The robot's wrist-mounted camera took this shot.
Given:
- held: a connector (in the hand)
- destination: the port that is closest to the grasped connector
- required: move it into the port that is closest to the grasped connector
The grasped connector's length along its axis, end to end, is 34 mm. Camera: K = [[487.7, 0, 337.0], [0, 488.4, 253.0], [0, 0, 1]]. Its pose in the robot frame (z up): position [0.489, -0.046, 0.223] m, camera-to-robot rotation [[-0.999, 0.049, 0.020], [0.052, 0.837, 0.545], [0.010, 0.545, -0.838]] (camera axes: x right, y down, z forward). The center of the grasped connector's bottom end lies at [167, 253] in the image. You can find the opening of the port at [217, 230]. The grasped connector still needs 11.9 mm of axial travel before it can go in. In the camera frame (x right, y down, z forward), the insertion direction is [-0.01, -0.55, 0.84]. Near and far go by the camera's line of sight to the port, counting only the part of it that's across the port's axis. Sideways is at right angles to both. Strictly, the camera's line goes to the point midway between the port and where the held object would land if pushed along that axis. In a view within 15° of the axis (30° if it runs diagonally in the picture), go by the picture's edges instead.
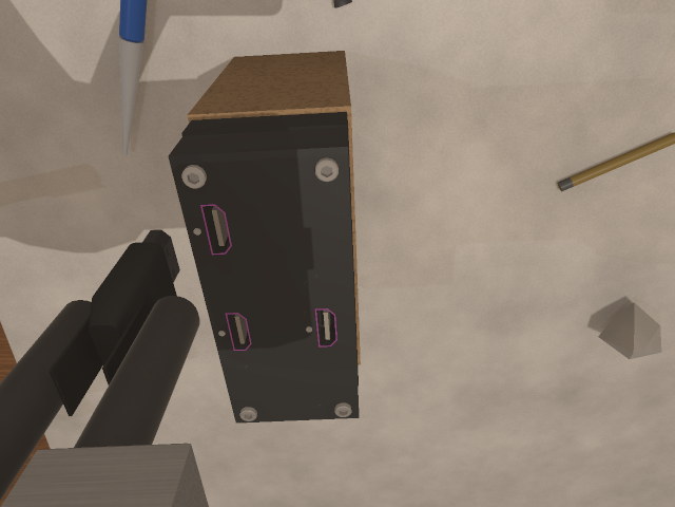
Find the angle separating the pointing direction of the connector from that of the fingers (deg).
5
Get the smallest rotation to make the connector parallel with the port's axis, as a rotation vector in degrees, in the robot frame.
[0, -2, 0]
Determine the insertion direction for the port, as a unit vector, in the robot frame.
[0.00, 0.00, -1.00]
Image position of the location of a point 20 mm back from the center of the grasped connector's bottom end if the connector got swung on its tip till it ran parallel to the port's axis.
[140, 304]
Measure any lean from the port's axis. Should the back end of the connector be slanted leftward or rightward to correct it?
It should be slanted rightward.
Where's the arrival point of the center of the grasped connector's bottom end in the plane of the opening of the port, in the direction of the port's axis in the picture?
[179, 229]
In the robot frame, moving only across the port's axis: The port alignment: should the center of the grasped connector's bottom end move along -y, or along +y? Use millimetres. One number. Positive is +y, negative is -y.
0.8
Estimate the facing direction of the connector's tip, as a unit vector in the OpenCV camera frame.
[0.02, -0.54, 0.84]
